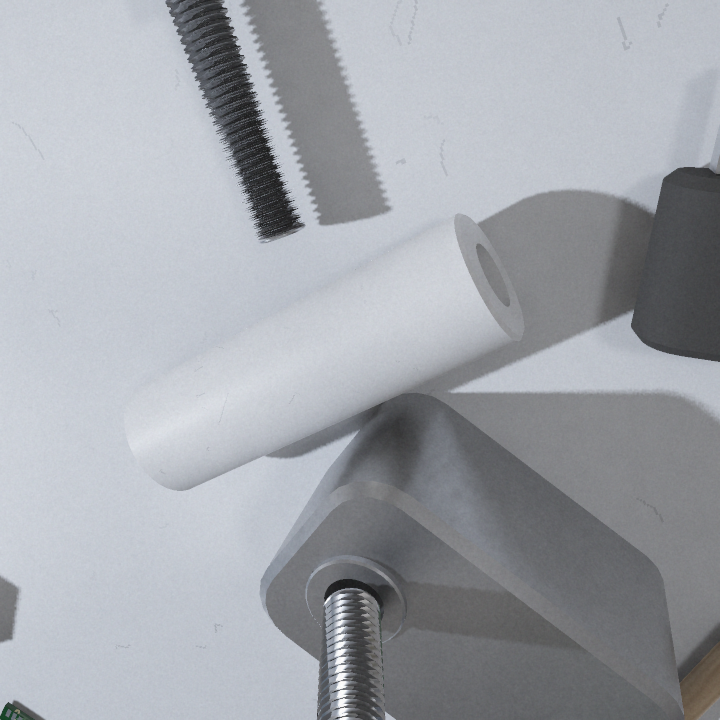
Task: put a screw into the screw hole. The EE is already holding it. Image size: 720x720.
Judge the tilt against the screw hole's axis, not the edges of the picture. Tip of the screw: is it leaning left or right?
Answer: Left.
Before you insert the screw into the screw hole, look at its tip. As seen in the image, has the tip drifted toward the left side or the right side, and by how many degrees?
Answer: The left side, 15 degrees
